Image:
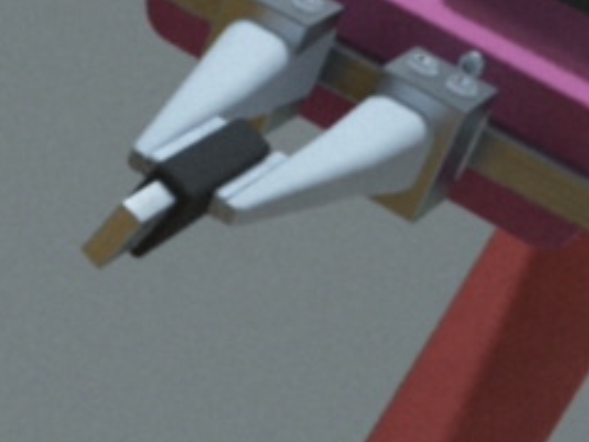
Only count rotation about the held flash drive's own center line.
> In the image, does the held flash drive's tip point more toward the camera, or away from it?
toward

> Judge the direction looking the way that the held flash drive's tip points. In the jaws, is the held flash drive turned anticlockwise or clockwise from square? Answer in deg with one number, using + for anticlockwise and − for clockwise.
19
